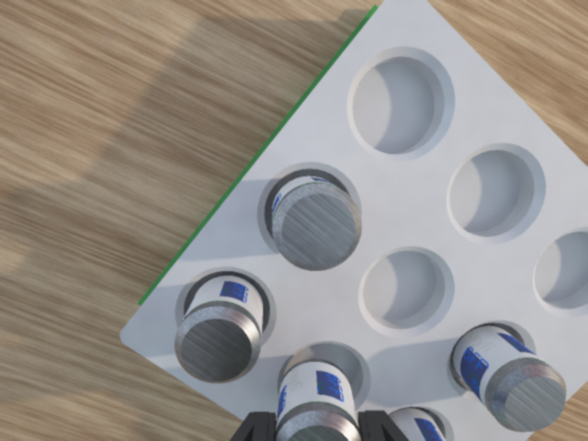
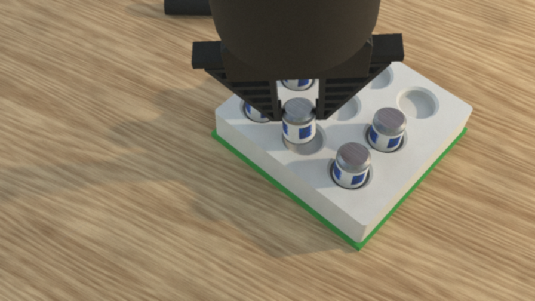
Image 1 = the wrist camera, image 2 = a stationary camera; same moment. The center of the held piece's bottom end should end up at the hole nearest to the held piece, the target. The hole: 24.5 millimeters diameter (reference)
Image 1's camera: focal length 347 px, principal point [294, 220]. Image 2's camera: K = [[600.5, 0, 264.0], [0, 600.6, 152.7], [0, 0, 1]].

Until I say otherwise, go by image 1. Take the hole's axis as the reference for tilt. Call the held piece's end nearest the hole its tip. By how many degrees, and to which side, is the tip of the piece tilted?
4° to the right
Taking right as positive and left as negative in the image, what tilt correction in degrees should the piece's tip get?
-4°
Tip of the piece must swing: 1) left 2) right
1
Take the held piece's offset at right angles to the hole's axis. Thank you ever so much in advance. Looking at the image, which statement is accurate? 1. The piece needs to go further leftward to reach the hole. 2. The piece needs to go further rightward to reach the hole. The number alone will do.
2
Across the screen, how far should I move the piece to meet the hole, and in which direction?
3 mm to the right
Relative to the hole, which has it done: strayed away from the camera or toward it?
toward
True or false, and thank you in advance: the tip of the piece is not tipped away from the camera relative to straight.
False
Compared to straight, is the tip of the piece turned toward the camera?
No
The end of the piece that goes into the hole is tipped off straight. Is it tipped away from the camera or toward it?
away
